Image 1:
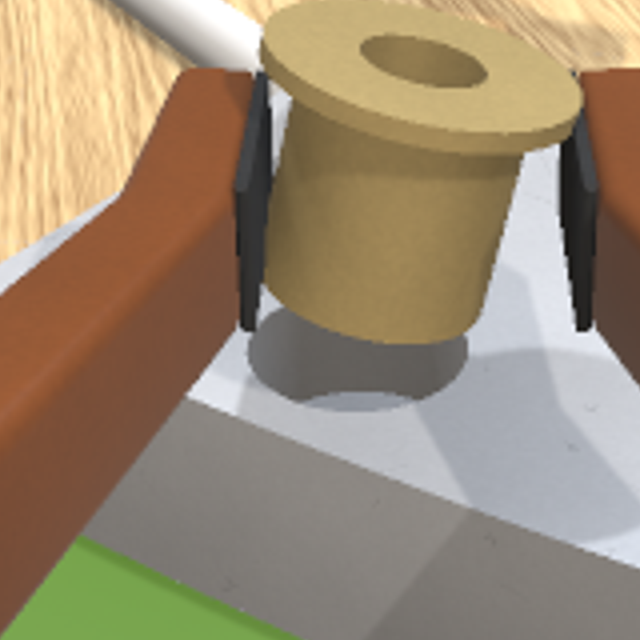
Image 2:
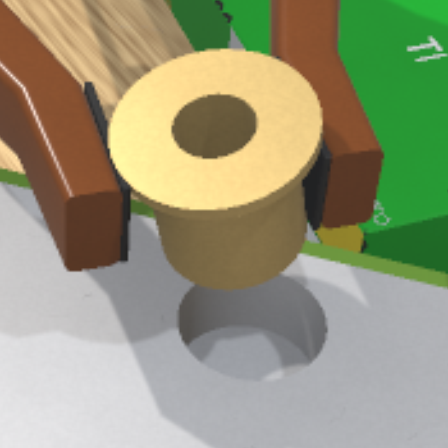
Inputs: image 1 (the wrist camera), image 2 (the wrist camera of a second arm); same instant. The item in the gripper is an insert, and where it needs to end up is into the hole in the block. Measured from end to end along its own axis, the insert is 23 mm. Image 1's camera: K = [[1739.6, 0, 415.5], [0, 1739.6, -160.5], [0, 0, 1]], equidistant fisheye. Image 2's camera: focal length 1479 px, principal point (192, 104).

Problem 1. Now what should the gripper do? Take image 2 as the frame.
Swing the insert's top 10° right and 8° to the far side, pivoting on its leading end. Shift the insert 4 mm right and 6 mm to the near side. Then guide it straight in.
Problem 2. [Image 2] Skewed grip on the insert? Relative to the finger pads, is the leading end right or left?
Right
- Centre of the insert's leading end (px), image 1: (370, 282)
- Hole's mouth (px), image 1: (357, 347)
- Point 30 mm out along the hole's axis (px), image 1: (353, 78)
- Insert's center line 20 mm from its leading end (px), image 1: (417, 89)
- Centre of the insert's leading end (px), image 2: (233, 229)
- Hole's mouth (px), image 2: (252, 322)
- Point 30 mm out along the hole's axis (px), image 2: (270, 172)
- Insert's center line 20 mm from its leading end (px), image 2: (216, 139)
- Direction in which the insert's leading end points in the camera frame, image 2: [0.13, 0.68, 0.73]
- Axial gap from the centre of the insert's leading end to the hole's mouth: 12 mm
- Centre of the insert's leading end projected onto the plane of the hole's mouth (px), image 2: (227, 287)
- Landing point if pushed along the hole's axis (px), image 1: (371, 389)
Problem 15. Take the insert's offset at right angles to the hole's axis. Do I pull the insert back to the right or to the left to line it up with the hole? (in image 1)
left
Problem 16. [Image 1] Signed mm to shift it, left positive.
1 mm
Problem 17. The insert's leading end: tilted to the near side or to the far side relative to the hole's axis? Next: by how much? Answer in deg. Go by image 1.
Near side, 3°
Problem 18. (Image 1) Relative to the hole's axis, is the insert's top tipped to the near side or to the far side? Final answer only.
Far side
